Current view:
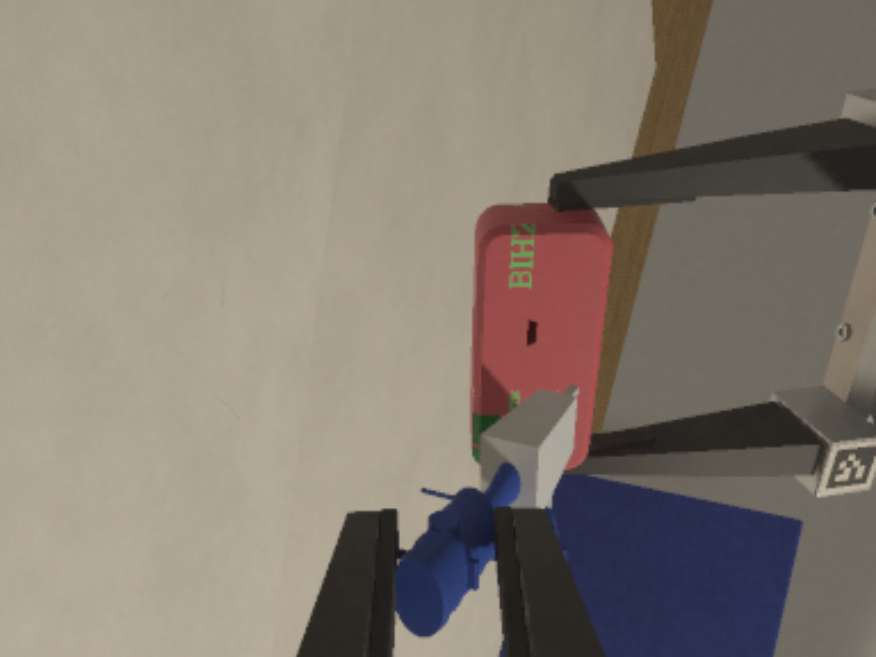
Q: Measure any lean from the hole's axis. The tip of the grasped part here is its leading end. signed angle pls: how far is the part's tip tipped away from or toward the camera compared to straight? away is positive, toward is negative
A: +9°
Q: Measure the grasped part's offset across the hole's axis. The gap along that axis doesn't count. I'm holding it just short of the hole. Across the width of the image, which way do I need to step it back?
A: To the left.
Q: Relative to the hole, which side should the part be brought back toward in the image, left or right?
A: Left
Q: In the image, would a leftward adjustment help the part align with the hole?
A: Yes
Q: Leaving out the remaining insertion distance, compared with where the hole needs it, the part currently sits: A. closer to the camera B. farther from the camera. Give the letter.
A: A
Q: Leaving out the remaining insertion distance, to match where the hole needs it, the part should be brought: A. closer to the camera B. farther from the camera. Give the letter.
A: B
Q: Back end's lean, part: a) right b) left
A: b
